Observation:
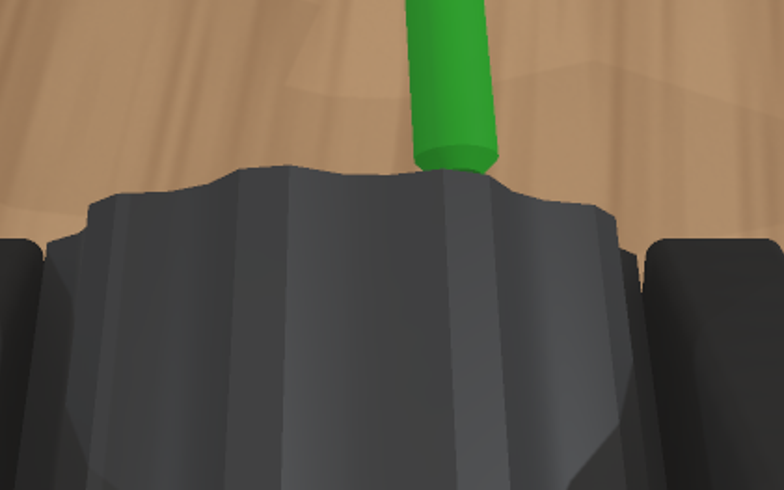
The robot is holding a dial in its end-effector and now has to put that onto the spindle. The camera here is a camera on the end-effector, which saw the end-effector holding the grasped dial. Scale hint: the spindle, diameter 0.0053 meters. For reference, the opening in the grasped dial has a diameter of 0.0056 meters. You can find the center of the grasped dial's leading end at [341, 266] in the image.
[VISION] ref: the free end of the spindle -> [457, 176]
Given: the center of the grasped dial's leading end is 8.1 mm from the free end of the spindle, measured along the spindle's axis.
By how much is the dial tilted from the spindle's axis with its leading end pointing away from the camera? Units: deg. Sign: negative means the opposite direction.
2
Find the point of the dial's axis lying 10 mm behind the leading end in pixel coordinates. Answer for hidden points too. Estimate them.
[341, 480]
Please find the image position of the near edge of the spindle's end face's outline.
[458, 168]
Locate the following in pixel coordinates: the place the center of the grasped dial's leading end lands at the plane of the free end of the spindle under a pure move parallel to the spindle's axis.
[338, 118]
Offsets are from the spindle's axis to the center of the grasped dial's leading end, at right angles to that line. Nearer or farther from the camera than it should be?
nearer
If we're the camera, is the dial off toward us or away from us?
toward us
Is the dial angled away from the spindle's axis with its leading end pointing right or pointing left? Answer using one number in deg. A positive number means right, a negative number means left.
1
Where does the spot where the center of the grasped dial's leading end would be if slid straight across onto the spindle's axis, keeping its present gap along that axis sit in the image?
[467, 308]
